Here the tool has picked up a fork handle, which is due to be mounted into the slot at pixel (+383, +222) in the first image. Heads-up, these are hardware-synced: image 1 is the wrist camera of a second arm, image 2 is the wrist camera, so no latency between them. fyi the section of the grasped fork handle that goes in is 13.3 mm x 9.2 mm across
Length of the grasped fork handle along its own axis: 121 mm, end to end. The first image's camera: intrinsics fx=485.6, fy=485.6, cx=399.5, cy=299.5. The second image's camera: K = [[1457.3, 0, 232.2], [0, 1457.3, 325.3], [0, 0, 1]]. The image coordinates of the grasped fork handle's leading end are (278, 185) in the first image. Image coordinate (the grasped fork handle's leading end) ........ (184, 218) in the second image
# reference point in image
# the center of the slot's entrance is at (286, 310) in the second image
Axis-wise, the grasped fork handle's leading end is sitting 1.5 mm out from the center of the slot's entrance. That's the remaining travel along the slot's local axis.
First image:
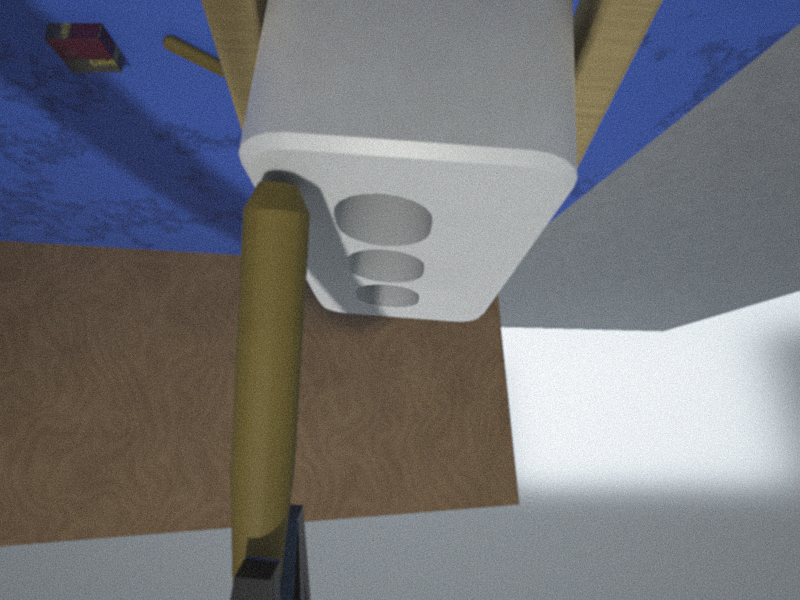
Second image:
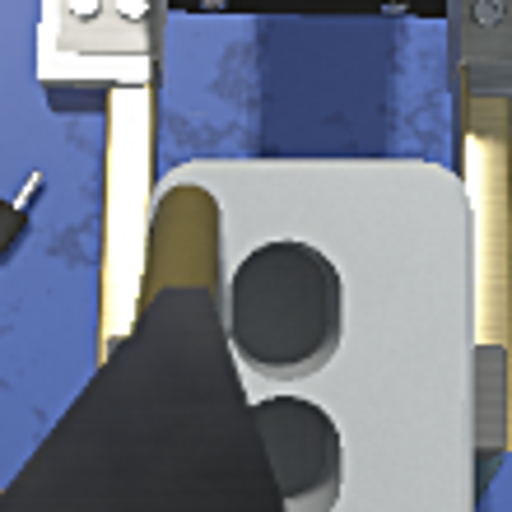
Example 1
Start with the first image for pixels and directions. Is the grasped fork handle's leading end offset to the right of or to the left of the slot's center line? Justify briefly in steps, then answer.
Leading end at (278, 185), slot at (383, 222)
Gap along the axis ≈ 1.5 mm
Pushed straight in, it lands at (279, 176)
Its miss has a component of 108.1 px left
Scale that way ≈ 6.4 px/mm
Offset = 108.1 / 6.4 = 16.9 mm
So: Left

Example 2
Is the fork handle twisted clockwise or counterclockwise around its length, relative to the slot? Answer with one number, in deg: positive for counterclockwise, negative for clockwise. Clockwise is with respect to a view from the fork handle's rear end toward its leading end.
-18

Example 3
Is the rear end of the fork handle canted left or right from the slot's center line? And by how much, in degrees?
3° right

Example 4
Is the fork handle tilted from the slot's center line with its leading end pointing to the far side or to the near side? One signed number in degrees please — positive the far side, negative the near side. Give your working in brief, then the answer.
If it were straight, the fork handle would be seen about 63° from end-on
It's seen about 83° from end-on
Its rear end leans 83 - 63 = 20° to the far side, so its leading end points to the near side
So: -20

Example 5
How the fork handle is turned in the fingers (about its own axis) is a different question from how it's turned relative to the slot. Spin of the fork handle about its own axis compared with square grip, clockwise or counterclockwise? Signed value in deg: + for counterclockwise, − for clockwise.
-19

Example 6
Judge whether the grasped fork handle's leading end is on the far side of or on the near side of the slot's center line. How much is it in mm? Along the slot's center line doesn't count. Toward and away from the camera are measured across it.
10.5 mm to the near side

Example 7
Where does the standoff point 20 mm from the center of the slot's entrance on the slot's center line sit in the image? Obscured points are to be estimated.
(372, 337)

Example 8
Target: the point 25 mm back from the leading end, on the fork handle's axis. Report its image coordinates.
(268, 355)

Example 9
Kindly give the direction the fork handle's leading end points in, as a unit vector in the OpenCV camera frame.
[0.08, -0.99, -0.08]

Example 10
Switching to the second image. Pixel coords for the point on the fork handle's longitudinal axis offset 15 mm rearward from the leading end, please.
(180, 253)

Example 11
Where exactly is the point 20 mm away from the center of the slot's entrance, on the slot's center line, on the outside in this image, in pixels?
(290, 314)

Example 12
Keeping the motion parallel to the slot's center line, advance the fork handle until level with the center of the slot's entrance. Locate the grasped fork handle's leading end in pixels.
(185, 219)

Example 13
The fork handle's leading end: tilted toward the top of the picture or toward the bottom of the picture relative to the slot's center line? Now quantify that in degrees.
21° up
